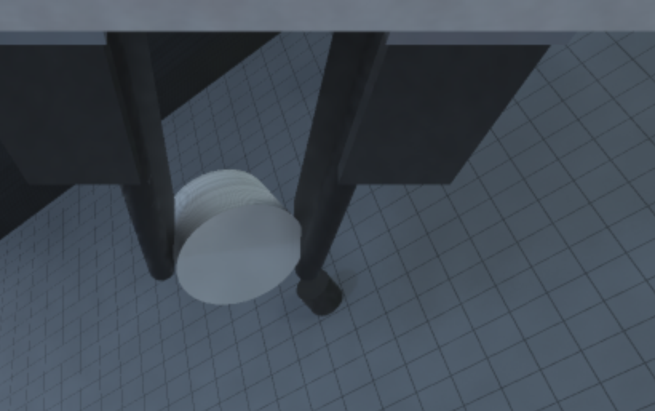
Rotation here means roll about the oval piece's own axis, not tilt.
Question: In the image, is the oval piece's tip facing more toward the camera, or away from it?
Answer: Away

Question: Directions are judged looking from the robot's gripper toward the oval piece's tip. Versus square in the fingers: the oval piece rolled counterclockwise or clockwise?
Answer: Counterclockwise

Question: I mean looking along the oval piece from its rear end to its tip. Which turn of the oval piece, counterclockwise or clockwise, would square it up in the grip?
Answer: Clockwise

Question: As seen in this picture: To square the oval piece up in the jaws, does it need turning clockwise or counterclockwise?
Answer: Clockwise
